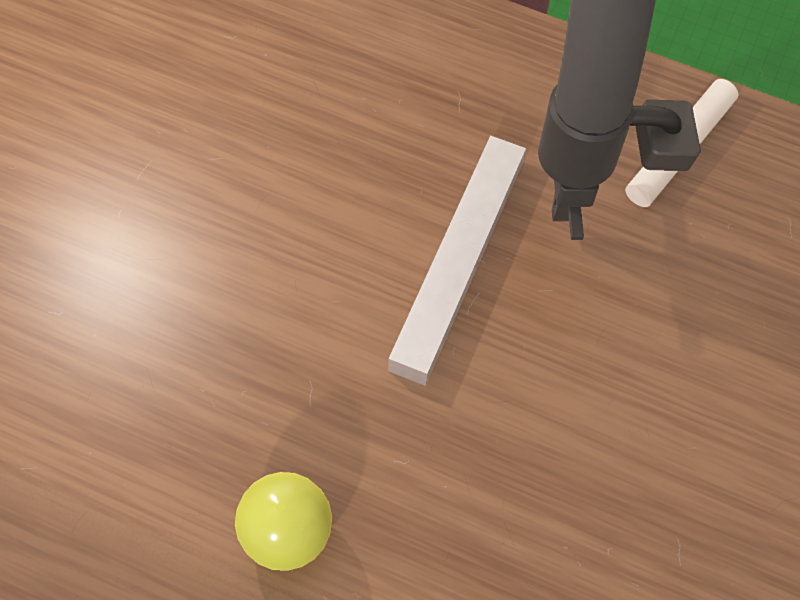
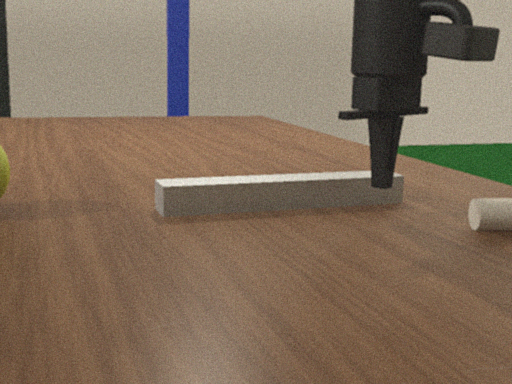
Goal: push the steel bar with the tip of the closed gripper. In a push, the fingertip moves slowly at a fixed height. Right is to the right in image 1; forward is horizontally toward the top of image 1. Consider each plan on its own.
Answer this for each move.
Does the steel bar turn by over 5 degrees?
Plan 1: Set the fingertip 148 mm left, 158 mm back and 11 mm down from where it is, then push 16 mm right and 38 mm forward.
No
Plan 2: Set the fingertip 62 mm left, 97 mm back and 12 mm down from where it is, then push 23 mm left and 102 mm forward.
No
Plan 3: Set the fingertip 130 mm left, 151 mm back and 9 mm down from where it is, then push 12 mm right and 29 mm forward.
No
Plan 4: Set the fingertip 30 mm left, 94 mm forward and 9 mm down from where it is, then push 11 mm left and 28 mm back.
No
